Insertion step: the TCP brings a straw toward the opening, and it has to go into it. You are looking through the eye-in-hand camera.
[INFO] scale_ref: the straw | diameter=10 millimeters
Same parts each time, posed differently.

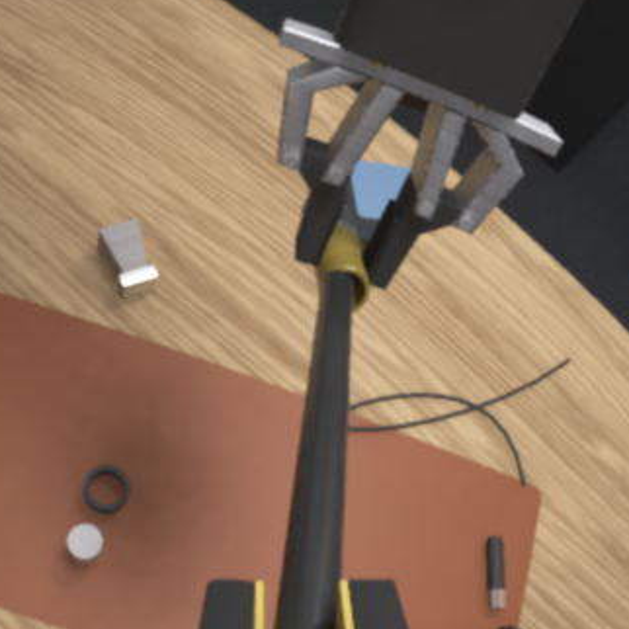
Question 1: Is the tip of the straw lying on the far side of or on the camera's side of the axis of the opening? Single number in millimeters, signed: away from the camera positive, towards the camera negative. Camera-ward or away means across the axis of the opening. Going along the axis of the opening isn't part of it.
-7.5

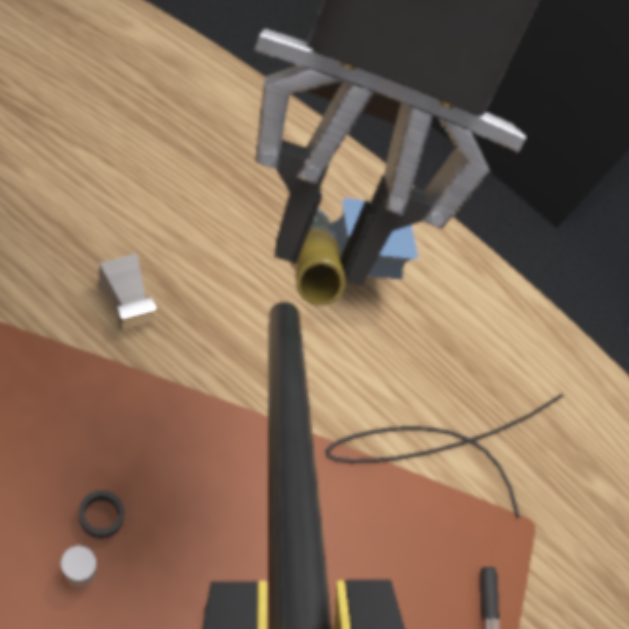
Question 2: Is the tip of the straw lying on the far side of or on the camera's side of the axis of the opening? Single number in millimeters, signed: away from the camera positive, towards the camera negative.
2.2

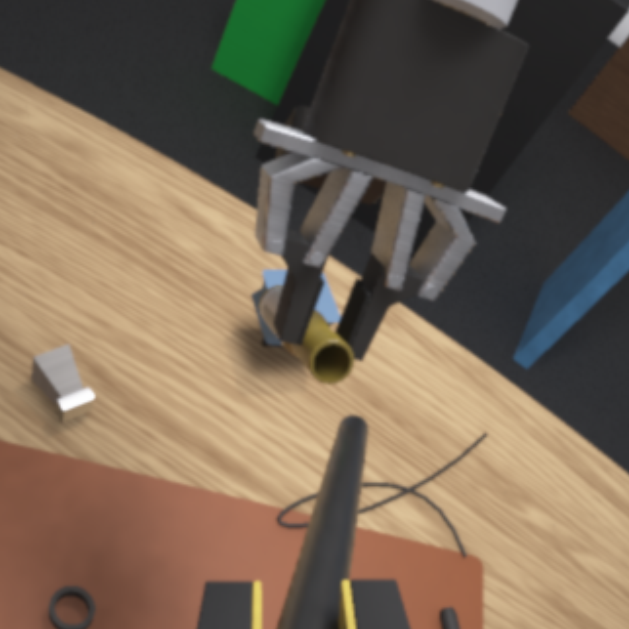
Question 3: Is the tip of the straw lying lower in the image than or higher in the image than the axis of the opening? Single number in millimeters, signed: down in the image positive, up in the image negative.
13.5

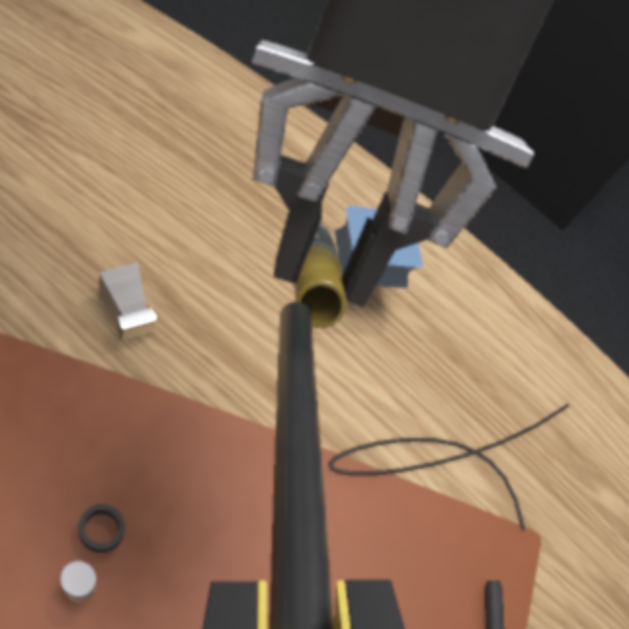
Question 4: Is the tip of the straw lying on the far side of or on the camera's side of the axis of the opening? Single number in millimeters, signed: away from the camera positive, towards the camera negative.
-1.3

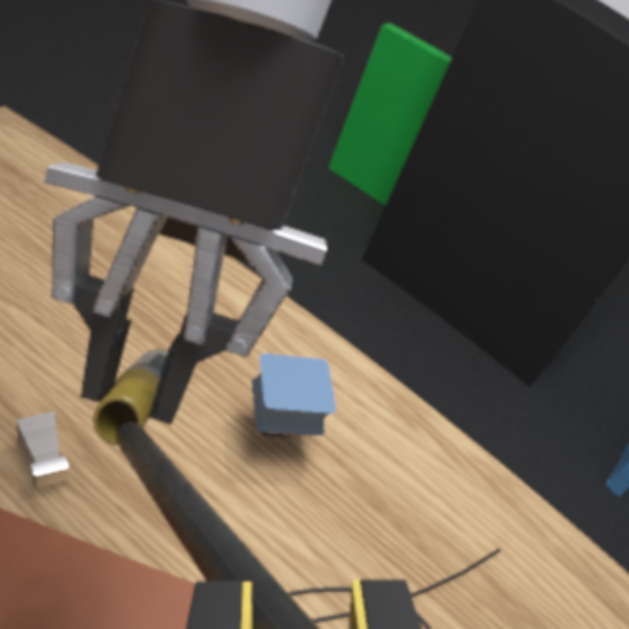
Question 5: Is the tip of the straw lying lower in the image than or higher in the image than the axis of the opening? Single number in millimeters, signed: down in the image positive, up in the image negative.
4.6
